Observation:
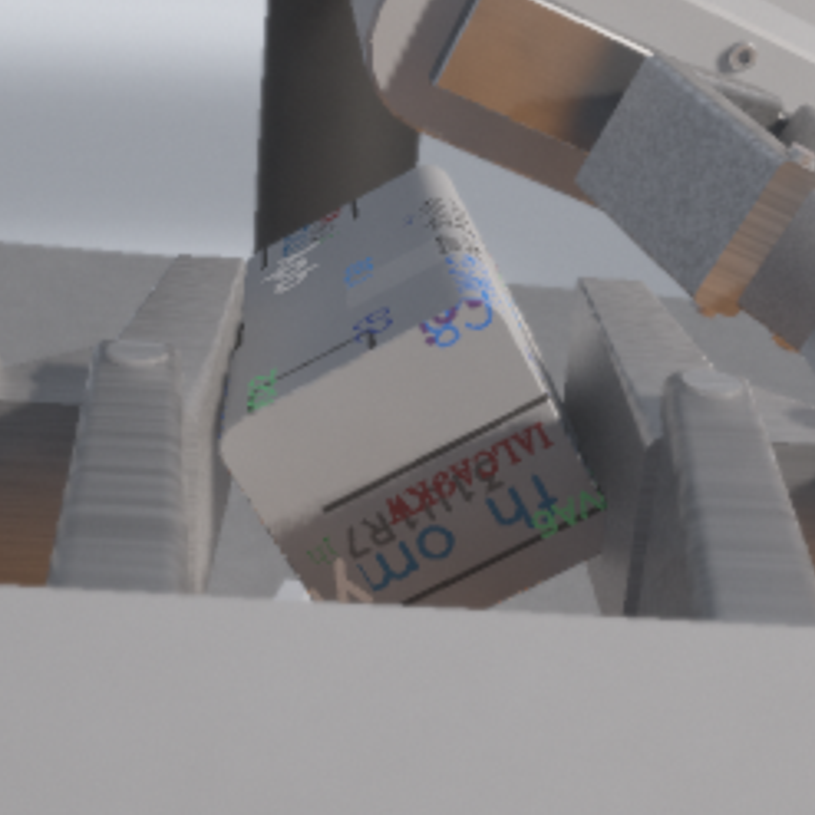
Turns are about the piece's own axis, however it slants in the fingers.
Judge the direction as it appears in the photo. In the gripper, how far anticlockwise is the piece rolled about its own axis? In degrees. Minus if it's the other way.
+32

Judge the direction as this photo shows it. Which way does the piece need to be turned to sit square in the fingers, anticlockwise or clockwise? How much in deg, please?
32 degrees clockwise

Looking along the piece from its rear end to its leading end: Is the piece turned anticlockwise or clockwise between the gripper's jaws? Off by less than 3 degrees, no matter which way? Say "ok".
Anticlockwise
